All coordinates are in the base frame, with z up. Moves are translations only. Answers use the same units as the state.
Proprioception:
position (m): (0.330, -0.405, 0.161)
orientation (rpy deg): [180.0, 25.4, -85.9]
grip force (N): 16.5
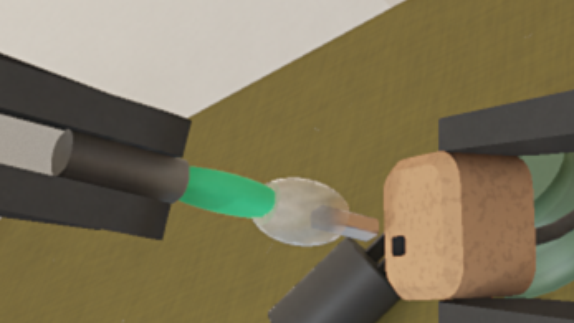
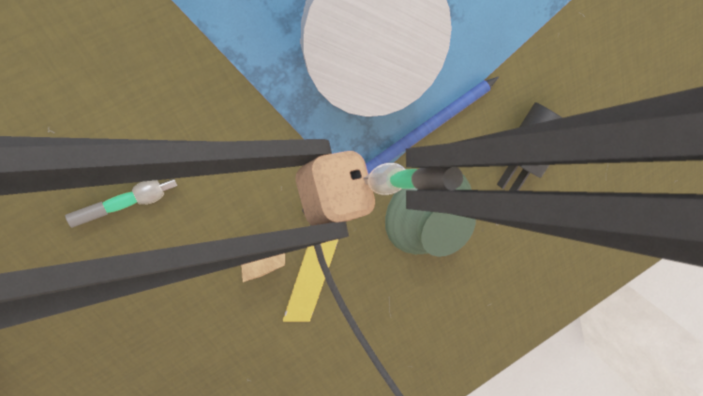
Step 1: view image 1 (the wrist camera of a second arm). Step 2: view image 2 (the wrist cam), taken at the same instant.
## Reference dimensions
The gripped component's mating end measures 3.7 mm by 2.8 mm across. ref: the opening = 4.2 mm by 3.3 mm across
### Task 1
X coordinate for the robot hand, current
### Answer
0.330
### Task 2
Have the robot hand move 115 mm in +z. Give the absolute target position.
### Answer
(0.330, -0.405, 0.276)
